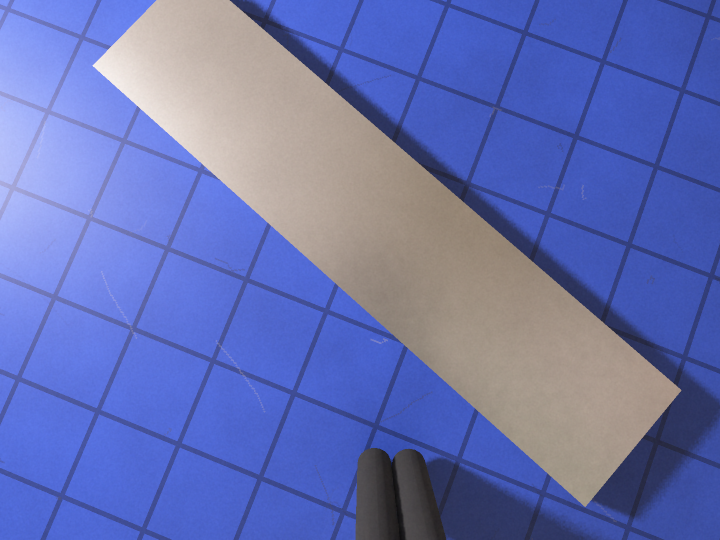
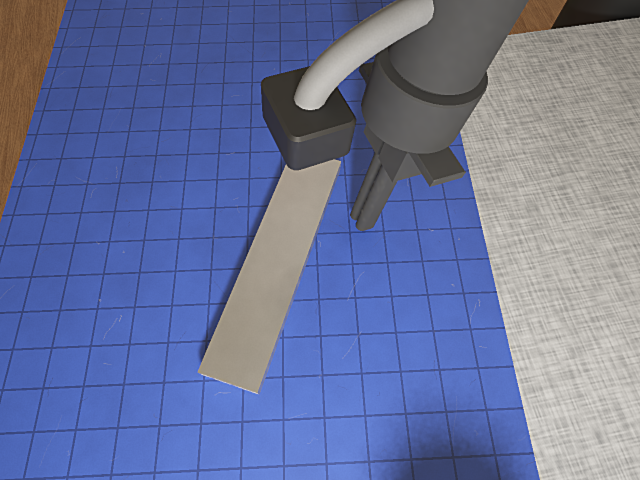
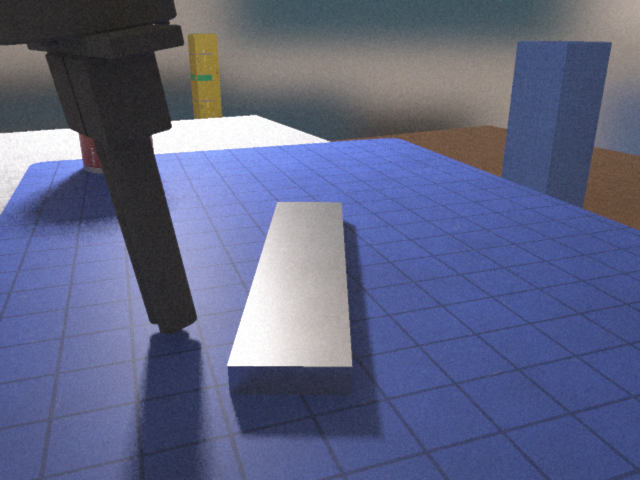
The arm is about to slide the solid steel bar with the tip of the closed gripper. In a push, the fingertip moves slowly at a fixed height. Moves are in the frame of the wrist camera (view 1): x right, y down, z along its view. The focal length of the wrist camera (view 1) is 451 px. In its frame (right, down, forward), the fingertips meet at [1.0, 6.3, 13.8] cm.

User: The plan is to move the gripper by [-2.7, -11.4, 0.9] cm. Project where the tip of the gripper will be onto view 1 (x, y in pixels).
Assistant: [307, 113]

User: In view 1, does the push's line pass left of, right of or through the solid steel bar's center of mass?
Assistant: Left of it

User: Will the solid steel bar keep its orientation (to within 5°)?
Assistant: No

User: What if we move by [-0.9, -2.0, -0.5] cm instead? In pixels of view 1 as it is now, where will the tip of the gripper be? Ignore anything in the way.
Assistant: [360, 412]

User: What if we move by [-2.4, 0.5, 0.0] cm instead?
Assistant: [313, 491]

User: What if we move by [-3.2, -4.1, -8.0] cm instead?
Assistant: [188, 440]
